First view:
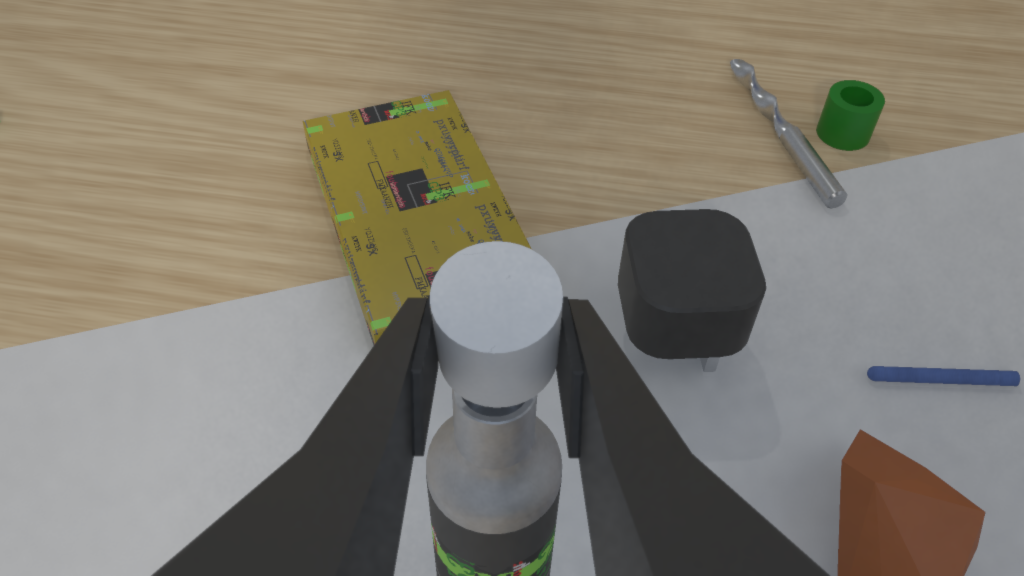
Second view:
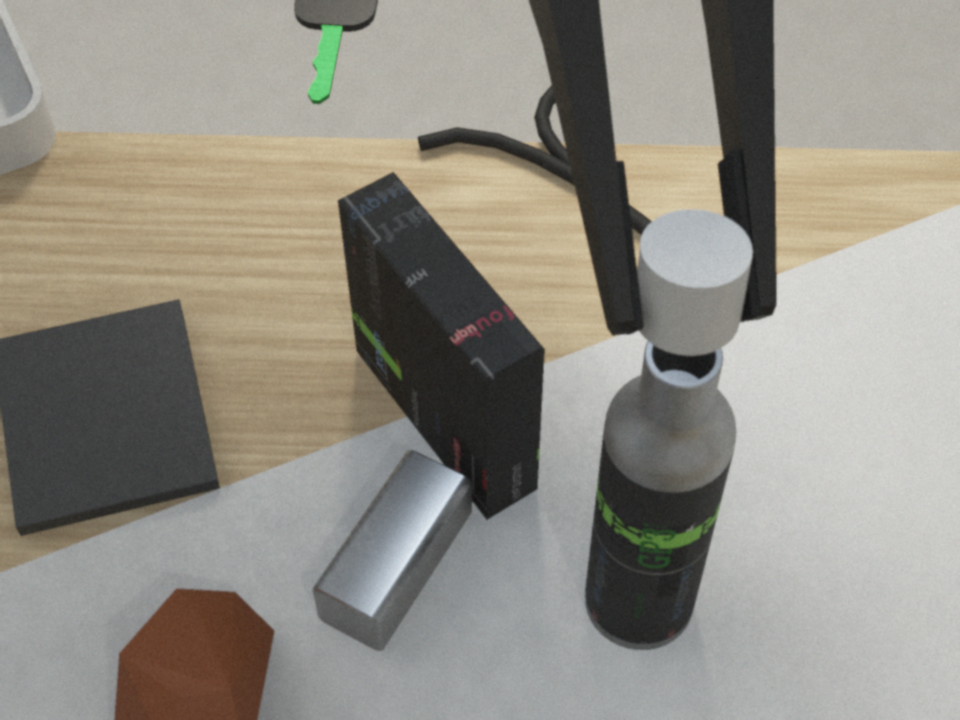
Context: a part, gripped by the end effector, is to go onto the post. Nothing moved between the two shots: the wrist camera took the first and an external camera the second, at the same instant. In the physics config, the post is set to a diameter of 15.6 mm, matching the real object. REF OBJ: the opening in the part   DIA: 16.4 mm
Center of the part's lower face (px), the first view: (498, 353)
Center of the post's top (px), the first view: (494, 386)
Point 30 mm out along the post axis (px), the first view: (495, 276)
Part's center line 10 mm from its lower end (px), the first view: (497, 323)
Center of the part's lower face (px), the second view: (686, 316)
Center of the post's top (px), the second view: (683, 354)
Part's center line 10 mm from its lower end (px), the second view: (691, 280)
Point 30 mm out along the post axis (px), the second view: (701, 261)
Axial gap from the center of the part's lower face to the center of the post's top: 11.4 mm
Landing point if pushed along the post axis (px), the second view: (680, 350)
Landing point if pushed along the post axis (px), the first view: (497, 391)
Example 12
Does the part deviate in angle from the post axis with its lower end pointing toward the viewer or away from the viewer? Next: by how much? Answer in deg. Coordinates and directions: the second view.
7° toward
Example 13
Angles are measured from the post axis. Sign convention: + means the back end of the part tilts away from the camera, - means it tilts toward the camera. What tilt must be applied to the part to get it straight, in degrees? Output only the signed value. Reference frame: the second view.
-7
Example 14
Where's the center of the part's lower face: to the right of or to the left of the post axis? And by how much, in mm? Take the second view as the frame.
0.9 mm left
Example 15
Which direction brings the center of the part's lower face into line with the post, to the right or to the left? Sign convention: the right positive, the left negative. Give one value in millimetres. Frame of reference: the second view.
0.9
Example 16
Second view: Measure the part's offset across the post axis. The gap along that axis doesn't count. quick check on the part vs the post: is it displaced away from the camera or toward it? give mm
away from the camera, 0.9 mm
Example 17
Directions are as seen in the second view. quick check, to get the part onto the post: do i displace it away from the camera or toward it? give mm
toward the camera, 0.9 mm
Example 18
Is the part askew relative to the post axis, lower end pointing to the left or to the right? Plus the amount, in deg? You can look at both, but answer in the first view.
1° right
